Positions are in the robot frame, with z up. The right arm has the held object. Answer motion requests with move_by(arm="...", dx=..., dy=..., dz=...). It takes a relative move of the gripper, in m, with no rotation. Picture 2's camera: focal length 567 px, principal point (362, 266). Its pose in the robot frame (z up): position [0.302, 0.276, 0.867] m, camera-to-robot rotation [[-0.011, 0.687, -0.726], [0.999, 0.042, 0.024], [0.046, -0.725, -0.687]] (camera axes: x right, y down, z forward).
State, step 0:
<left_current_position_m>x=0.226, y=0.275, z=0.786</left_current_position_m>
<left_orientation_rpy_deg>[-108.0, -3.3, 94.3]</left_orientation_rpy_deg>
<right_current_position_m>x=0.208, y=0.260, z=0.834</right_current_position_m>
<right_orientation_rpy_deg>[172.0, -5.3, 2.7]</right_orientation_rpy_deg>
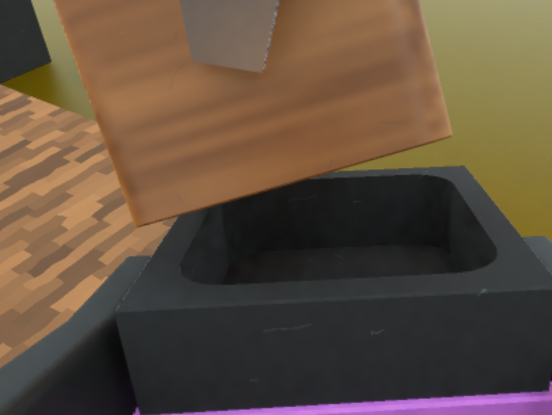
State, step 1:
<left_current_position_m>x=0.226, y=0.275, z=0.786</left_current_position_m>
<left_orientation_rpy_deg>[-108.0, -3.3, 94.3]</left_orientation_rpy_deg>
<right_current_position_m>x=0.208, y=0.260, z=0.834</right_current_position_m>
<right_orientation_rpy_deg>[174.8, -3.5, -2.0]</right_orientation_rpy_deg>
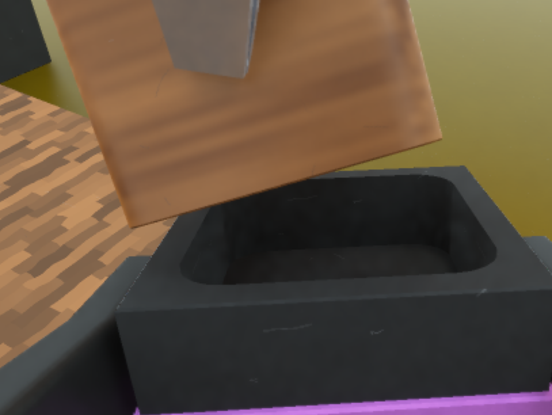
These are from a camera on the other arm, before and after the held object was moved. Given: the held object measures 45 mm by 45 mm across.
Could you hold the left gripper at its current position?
move_by(arm="left", dx=0.000, dy=0.000, dz=0.000)
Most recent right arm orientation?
[174.8, -3.5, -2.0]
